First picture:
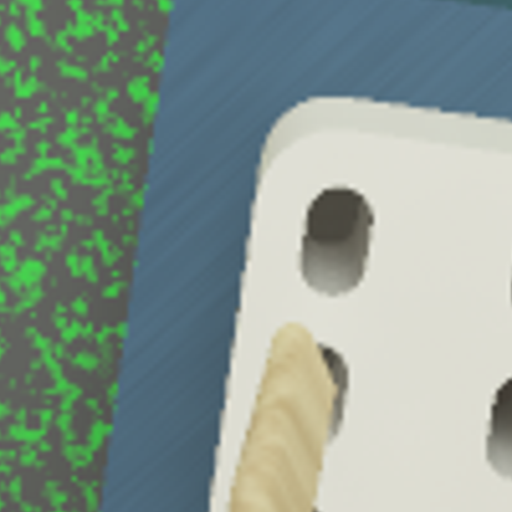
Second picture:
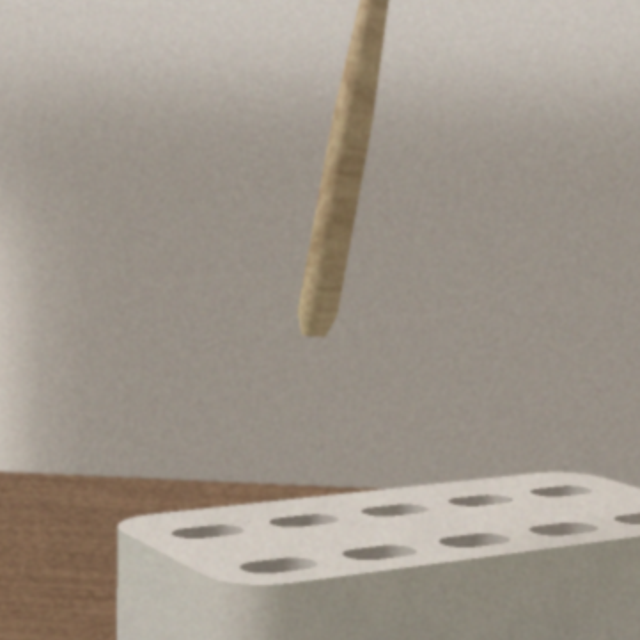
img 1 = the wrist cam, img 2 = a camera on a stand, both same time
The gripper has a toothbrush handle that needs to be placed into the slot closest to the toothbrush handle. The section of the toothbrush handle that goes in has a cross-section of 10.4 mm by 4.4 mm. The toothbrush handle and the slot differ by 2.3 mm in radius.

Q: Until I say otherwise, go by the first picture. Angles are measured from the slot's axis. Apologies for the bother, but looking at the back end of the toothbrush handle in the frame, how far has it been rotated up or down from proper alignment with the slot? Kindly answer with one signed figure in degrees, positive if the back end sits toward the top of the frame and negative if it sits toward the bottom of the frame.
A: -8°
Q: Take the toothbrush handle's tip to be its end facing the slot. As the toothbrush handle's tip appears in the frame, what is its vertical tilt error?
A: Tip tilted up
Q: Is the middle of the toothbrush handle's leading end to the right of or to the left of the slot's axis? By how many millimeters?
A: 4.1 mm left
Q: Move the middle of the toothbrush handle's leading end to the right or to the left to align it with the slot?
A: Right
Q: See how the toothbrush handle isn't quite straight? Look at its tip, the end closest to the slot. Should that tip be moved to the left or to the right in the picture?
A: Left
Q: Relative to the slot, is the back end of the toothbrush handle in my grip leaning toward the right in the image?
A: No
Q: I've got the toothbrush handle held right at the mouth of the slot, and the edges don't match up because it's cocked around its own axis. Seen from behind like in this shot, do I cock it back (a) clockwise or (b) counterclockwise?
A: a
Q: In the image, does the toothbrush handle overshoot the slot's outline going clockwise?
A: No.
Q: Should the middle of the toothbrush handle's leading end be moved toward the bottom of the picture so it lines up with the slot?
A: No
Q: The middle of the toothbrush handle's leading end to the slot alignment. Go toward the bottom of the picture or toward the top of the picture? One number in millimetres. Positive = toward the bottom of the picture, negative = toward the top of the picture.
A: -3.9
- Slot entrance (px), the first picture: (336,241)
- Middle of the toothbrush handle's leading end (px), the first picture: (307,351)
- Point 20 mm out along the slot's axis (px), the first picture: (339,273)
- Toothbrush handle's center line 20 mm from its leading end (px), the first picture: (289,428)
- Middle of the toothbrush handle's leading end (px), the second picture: (313,335)
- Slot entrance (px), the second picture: (278,565)
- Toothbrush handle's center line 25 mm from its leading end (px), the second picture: (338,197)
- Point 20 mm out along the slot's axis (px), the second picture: (280,457)
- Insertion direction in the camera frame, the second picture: [-0.02, 0.99, 0.11]
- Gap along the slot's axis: 42.3 mm
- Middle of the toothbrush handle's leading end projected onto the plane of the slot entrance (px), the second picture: (309,567)
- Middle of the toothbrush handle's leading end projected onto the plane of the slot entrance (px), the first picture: (305,270)
